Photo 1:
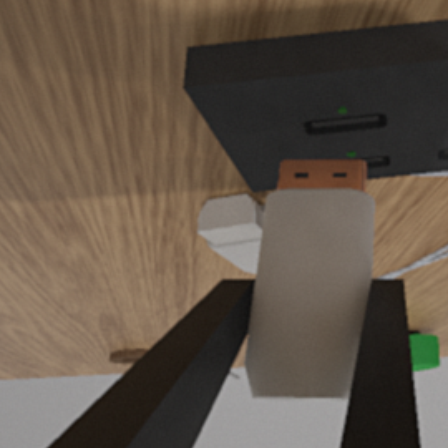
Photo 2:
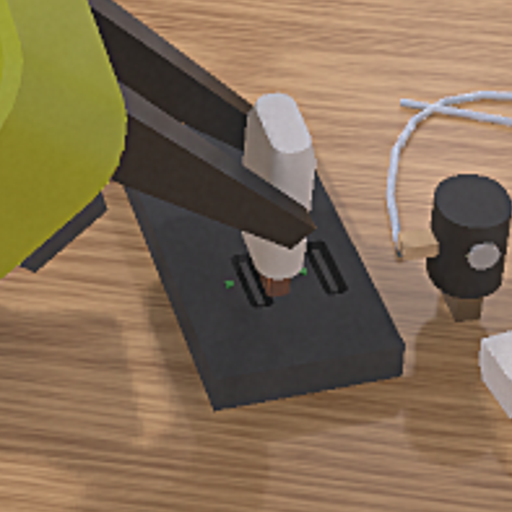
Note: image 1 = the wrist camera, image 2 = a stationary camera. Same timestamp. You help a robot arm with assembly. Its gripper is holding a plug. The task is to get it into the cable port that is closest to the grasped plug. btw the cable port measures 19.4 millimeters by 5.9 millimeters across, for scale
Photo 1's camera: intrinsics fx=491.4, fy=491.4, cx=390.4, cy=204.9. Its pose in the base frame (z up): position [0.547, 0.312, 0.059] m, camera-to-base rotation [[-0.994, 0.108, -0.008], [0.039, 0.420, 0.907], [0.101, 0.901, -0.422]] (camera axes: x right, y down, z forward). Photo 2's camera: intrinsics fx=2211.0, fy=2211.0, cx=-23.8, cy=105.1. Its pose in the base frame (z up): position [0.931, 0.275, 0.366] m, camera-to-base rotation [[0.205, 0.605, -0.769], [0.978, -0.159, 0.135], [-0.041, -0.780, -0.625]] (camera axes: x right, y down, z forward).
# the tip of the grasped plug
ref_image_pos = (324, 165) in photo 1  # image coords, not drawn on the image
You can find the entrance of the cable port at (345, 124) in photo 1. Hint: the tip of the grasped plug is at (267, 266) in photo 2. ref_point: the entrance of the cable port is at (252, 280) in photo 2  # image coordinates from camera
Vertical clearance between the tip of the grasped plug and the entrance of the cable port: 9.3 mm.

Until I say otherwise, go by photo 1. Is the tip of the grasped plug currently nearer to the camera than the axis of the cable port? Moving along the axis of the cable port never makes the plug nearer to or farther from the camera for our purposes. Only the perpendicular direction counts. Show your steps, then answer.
Photo 1: leading end at (324, 165), cable port at (345, 124)
Photo 2: leading end at (267, 266), cable port at (252, 280)
Let g be the gap along the axis, d the offset away from photo 1's camera, and s the offset to the right in photo 1
s ≈ -5.5 mm
In photo 1 it looks 8.8 mm out along the axis: 0.82 g + 0.57 d + 0.02 s = 8.8
In photo 2 it looks 3.5 mm across the axis (right is positive): 0.97 d - 0.23 s = 3.5
Solving: g = 9.3 mm, d = 2.3 mm
So: no

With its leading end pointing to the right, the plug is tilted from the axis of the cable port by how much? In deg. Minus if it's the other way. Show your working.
Leading end at (324, 165)
30 mm back along its center line: (313, 295)
If it were straight, that would be at (330, 294)
The difference has a component of 17.4 px to the left
At about 5.02 px/mm, that's 17.4 / 5.02 = 3.5 mm
Its rear end leans asin(3.5 / 30) = 7° that way, so its leading end points to the right
So: 7
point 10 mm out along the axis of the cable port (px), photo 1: (348, 161)
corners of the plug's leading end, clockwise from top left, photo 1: (279, 159), (365, 158), (367, 171), (285, 171)
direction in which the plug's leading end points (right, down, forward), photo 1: [0.01, -0.91, 0.42]
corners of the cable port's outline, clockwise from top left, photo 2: (228, 256), (251, 252), (275, 304), (252, 309)
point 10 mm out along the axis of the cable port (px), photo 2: (253, 250)
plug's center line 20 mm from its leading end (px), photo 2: (273, 210)
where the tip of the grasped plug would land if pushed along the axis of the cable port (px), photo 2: (265, 294)
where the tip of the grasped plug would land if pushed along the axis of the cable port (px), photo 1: (322, 131)
